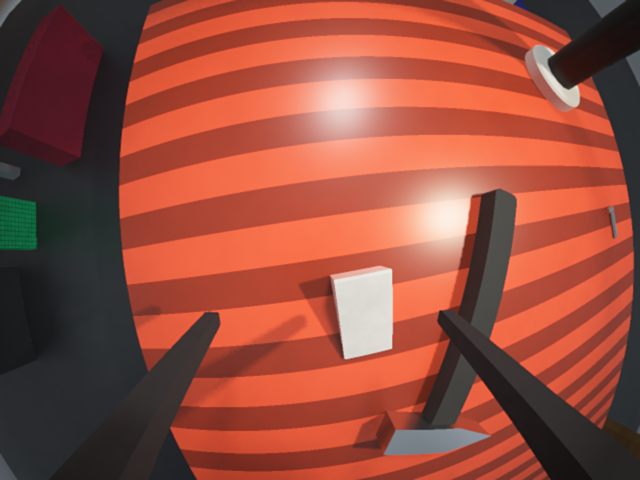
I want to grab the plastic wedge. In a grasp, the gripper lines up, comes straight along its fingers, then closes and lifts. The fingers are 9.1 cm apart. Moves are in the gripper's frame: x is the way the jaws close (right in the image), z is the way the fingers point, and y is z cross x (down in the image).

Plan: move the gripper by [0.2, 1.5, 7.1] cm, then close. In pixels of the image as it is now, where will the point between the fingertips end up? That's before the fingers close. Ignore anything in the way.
[325, 285]

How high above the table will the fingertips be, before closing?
0.4 cm

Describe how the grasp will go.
It's held firmly, and lifts cleanly.

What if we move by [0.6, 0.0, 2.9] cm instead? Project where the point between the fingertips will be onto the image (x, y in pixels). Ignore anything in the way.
[340, 291]

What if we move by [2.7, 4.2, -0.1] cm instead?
[385, 391]

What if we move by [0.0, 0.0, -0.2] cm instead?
[333, 324]

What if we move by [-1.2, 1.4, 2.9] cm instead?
[303, 315]

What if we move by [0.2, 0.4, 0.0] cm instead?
[338, 329]

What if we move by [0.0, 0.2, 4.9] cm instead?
[325, 279]

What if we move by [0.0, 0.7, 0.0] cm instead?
[332, 336]

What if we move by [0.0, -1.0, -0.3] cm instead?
[334, 300]
